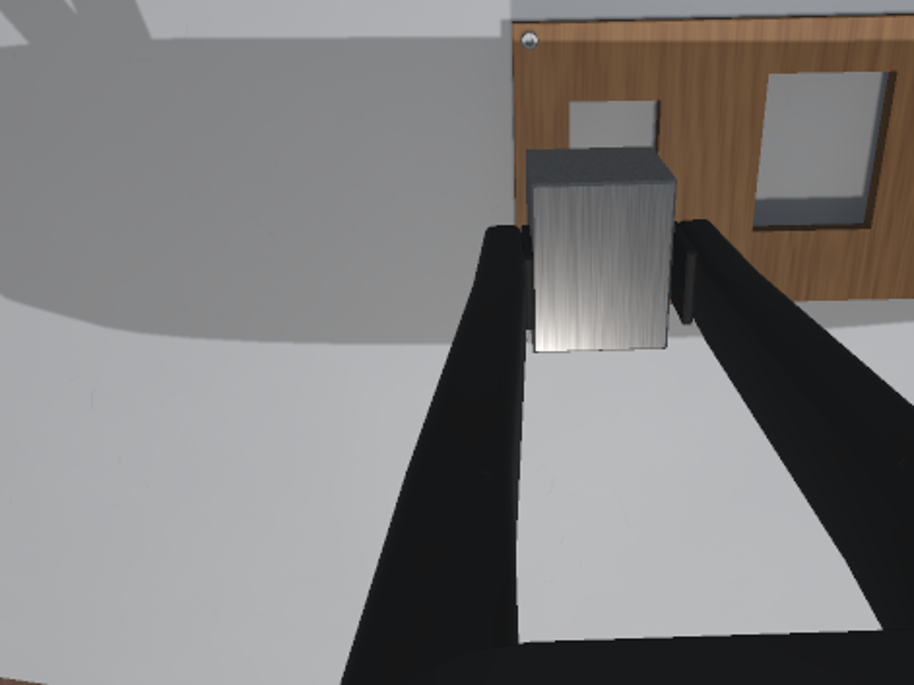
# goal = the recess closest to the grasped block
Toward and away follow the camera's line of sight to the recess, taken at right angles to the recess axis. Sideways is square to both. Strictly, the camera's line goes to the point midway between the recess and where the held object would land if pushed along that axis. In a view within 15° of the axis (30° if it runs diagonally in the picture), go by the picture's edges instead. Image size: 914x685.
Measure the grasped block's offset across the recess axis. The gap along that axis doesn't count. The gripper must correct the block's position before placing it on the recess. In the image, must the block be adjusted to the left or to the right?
To the right
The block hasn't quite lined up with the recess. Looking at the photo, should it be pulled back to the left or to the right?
It should be pulled back to the right.
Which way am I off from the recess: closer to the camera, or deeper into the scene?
Closer to the camera.
